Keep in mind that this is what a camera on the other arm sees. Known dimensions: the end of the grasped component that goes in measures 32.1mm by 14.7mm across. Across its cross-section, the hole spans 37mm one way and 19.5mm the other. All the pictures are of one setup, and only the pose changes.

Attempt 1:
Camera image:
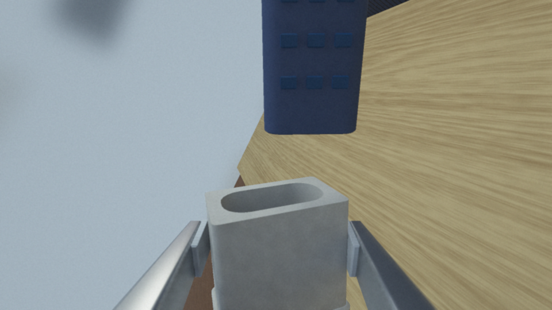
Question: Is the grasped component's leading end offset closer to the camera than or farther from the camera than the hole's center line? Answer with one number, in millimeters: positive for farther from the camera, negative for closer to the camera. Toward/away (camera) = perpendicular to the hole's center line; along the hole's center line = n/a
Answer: 5.5
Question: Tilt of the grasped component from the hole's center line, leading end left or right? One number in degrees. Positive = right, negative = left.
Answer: -2
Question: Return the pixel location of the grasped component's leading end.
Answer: (309, 129)
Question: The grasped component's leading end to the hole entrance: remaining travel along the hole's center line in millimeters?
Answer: 22.9 mm

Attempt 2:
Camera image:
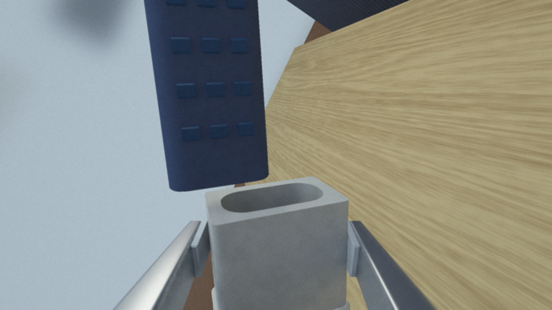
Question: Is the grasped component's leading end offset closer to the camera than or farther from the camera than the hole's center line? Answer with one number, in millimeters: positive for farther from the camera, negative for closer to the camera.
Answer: -3.8
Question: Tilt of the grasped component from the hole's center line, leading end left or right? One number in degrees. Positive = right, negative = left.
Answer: 1
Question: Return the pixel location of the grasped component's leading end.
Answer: (221, 180)
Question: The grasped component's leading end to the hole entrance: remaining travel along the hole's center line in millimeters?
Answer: 8.5 mm

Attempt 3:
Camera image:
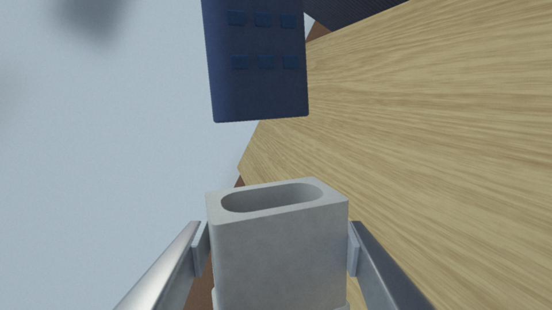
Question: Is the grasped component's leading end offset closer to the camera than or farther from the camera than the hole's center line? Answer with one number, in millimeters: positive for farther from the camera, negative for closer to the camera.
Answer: -0.6
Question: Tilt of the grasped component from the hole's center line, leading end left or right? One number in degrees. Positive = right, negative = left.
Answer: 2
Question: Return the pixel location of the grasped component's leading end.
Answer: (262, 119)
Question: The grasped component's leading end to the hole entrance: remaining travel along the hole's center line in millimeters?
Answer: 27.8 mm

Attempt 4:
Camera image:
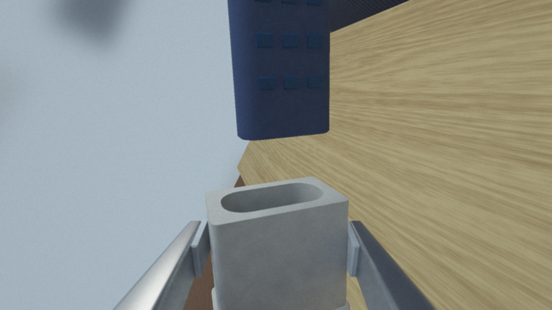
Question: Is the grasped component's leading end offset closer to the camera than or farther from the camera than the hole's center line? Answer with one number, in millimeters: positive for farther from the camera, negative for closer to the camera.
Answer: 1.4
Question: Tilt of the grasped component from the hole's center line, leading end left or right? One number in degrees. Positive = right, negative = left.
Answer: 0
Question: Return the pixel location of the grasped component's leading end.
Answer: (284, 134)
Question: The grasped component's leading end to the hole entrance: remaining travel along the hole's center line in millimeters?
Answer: 22.1 mm

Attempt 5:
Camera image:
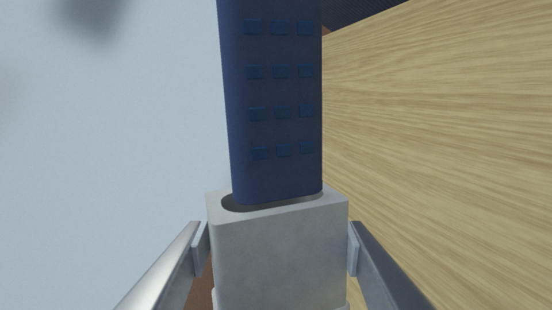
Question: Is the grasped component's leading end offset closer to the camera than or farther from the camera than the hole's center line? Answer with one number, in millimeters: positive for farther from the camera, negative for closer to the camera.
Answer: -0.8
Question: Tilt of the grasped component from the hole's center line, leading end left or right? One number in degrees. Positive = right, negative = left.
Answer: 0
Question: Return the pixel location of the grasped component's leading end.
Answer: (278, 192)
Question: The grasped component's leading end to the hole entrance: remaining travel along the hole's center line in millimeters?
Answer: 1.4 mm

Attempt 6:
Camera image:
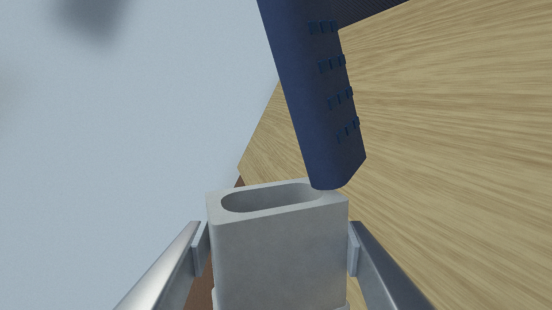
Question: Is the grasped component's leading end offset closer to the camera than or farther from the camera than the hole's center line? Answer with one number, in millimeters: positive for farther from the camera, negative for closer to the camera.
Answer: 15.0
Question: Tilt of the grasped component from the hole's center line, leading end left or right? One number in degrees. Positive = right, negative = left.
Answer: 15
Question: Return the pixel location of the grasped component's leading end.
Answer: (340, 171)
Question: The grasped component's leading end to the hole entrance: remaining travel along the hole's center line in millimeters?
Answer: 4.3 mm

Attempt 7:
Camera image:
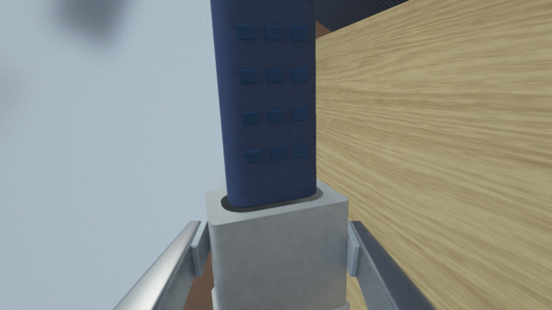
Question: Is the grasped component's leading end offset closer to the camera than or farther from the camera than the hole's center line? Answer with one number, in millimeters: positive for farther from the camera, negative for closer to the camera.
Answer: 0.0
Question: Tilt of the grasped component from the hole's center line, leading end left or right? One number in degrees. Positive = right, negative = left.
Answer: 0
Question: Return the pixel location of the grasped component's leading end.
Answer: (272, 195)
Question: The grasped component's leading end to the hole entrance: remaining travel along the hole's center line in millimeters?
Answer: 0.2 mm

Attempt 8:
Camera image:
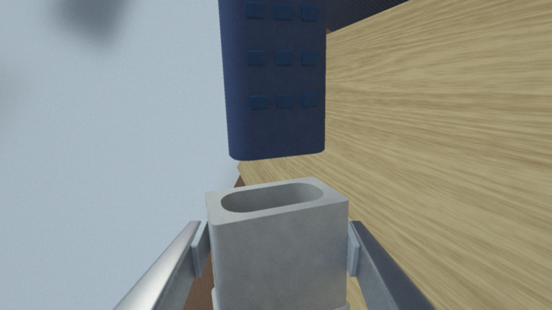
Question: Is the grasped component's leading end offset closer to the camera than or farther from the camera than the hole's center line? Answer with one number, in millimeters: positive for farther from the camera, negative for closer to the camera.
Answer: -3.5
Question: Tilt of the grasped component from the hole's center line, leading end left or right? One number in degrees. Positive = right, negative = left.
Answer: -1
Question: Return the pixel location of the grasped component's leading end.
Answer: (277, 152)
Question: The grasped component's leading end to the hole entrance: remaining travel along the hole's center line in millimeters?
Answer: 16.7 mm
